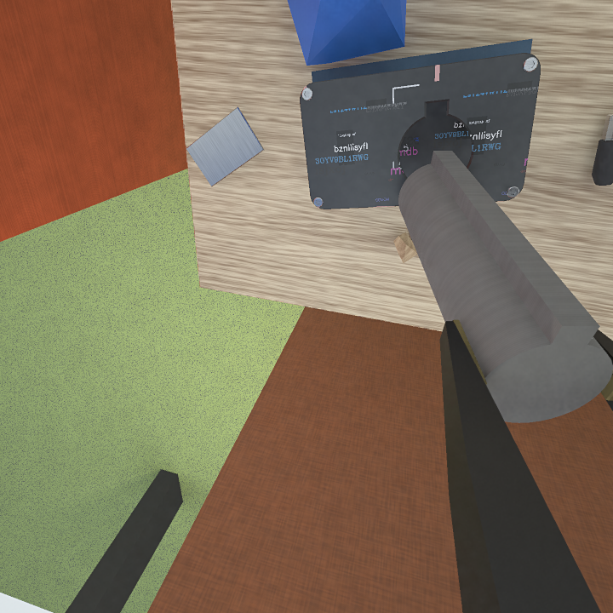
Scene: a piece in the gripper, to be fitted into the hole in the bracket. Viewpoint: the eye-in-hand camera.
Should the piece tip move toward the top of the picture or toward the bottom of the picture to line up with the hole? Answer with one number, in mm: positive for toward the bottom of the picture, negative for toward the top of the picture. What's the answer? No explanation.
-22.2

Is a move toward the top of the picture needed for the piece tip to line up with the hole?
Yes

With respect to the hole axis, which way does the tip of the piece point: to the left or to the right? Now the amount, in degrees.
14.4 degrees left

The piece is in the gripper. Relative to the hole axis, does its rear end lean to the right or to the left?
Right

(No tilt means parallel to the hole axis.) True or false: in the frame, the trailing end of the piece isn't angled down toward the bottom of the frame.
False

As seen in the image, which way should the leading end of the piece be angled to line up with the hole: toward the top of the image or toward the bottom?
bottom

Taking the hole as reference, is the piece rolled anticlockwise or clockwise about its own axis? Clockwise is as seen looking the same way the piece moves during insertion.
Clockwise

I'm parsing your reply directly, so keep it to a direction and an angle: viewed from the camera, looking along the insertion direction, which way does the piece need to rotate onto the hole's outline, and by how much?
counterclockwise 8.7°
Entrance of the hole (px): [434, 153]
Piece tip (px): [432, 196]
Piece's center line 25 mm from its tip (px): [443, 216]
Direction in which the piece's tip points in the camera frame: [0.00, -0.65, 0.76]
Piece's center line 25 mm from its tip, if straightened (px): [433, 208]
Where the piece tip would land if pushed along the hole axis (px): [432, 192]
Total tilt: 17.4 degrees
